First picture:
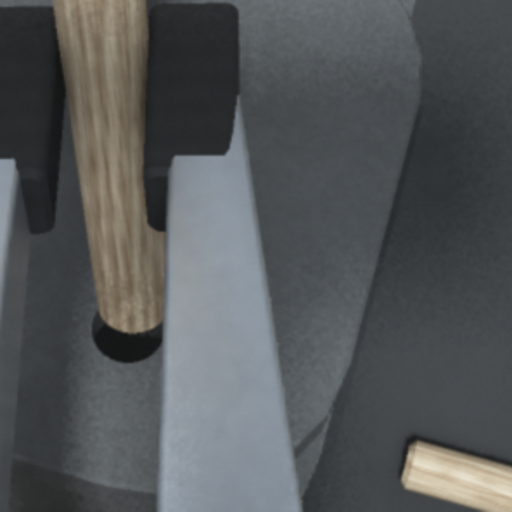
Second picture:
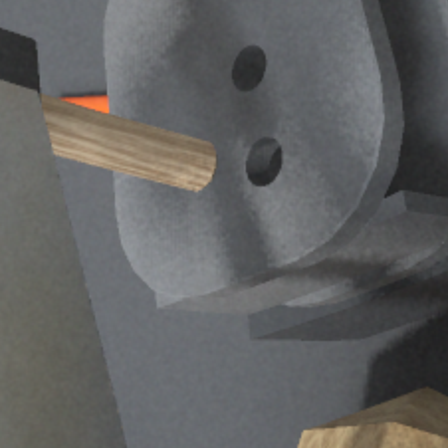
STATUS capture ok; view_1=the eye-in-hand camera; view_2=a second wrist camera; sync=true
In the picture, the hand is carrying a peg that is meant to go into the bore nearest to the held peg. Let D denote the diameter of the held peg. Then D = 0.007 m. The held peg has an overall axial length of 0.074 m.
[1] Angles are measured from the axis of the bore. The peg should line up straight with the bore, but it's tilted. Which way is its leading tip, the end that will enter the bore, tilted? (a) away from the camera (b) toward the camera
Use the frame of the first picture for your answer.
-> b
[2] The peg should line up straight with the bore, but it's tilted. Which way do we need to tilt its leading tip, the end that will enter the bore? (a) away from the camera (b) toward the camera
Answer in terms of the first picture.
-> a
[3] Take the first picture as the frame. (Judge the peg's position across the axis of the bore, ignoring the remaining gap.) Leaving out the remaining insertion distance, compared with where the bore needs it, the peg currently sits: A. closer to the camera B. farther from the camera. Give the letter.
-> A
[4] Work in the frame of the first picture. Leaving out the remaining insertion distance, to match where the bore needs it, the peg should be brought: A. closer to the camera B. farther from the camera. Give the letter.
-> B
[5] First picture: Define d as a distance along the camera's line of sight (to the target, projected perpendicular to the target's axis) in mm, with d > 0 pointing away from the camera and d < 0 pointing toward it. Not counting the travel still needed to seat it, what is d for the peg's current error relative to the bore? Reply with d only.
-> -4
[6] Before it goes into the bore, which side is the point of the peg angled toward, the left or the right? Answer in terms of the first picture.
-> It's angled toward the right.
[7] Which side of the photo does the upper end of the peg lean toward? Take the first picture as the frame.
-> The left.
